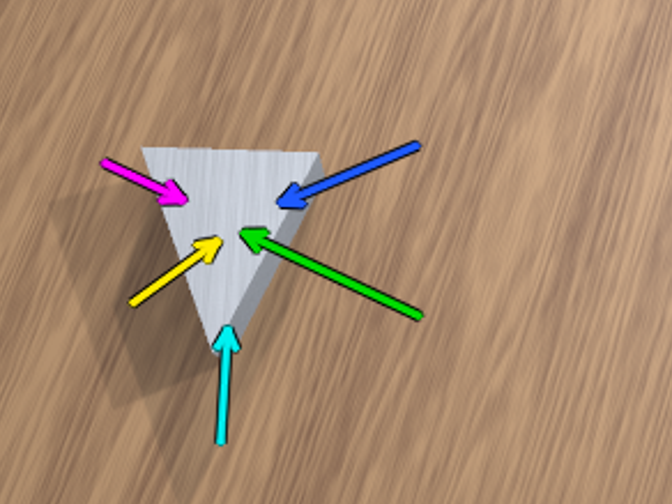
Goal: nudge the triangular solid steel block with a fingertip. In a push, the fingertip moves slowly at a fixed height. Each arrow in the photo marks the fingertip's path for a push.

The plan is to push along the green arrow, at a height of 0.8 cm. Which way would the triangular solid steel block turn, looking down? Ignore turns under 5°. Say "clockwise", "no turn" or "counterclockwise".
no turn
